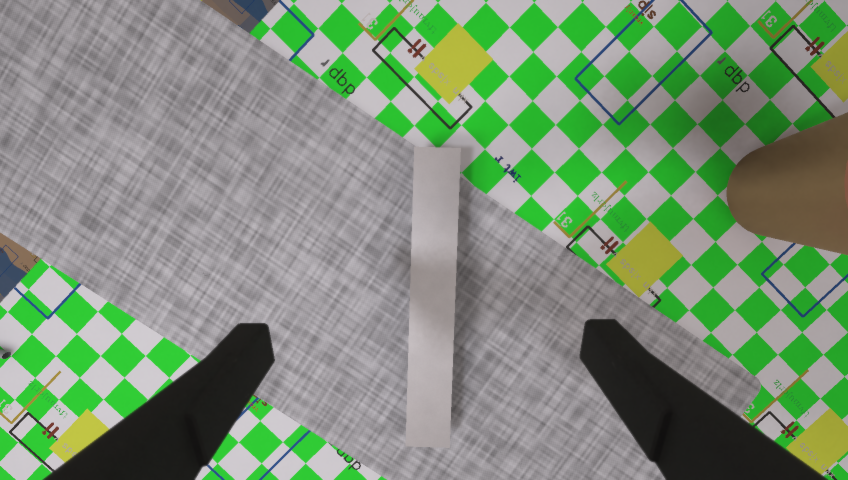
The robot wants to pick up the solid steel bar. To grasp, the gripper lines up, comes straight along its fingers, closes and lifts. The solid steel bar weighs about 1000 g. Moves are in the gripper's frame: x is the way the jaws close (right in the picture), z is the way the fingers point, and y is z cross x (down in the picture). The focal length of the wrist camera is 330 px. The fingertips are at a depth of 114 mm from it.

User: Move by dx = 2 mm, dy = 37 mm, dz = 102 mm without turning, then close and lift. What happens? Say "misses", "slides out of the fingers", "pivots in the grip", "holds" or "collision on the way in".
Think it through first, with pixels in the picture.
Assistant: Open fingertips: (349, 297) and (508, 295)
Their height above the table: 10 mm
Way in: clear.
The fingers overlap it by 16 mm from their tips.
Width at the pads: 29 mm
Once gripped, the pads press on it head-on.
Weight: about 1000 g
Center of mass: (432, 296)
The pads can hold that.
Answer: holds
